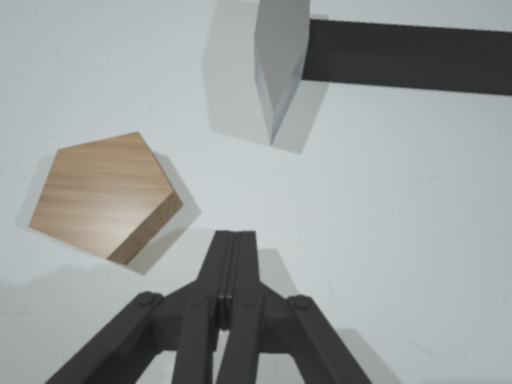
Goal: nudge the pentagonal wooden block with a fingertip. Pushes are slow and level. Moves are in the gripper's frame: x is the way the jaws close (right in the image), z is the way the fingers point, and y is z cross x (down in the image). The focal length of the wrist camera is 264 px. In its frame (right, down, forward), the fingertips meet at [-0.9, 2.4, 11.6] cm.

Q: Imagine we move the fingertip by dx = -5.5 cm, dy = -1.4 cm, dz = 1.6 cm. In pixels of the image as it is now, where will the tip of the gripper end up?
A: [121, 199]

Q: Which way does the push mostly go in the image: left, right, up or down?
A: left

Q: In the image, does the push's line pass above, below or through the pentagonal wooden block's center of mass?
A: Through it

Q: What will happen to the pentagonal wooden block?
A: It slides along with almost no turn.
